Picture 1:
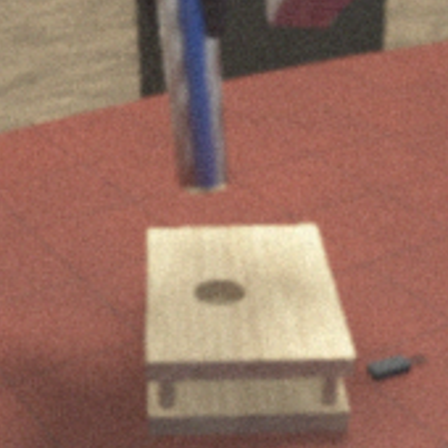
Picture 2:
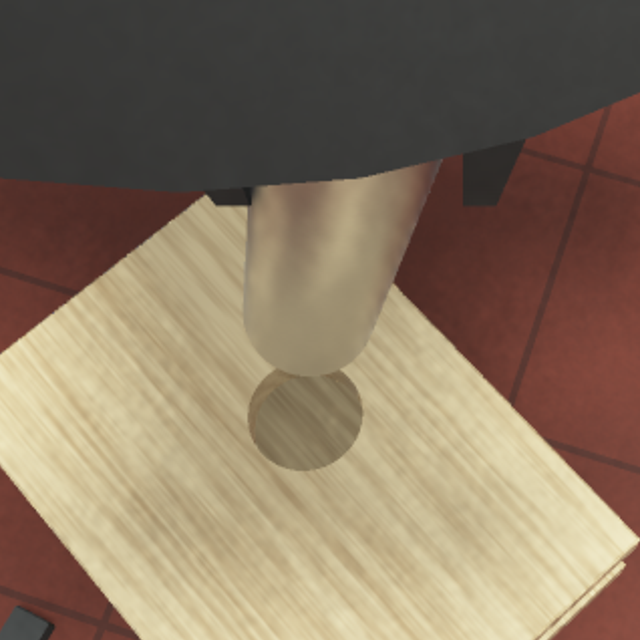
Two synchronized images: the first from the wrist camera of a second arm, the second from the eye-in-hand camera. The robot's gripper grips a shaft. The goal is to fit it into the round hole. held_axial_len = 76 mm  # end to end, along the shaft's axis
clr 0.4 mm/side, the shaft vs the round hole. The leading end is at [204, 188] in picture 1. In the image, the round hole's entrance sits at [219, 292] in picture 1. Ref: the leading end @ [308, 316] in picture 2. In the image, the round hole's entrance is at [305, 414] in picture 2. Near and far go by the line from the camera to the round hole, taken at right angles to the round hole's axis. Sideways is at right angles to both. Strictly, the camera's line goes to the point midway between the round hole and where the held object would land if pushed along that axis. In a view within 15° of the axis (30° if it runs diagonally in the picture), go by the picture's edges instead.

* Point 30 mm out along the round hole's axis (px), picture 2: [278, 345]
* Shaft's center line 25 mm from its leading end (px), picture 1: [196, 105]
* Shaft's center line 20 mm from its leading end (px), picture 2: [319, 267]
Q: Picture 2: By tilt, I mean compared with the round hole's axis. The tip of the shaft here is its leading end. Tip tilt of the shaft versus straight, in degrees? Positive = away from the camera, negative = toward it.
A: +8°
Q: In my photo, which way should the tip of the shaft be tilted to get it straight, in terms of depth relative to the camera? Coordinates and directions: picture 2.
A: Toward the camera
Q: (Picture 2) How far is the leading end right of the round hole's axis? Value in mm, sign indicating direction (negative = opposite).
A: 4.6
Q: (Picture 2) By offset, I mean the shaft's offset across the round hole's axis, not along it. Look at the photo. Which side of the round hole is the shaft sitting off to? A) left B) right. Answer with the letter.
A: B
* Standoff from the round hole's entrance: 35.2 mm
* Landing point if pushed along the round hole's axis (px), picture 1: [205, 290]
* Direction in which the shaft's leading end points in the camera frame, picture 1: [0.12, 0.90, 0.41]
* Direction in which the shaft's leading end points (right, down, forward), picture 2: [-0.16, 0.27, 0.95]
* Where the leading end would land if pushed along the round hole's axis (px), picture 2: [335, 402]
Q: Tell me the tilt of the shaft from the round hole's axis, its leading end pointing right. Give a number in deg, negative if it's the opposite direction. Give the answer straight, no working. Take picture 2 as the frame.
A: -7
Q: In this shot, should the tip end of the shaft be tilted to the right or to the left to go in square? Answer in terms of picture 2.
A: It should be tilted to the right.
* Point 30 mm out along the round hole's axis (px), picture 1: [219, 205]
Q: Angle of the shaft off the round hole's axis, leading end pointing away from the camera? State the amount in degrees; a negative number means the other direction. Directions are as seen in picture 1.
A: -10
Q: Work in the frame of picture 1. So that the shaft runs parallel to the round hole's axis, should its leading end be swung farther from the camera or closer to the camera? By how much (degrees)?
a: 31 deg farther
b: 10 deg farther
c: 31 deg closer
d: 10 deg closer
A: b
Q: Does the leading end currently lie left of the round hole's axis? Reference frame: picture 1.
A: Yes
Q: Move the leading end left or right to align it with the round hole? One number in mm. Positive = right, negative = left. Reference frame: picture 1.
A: 4.4
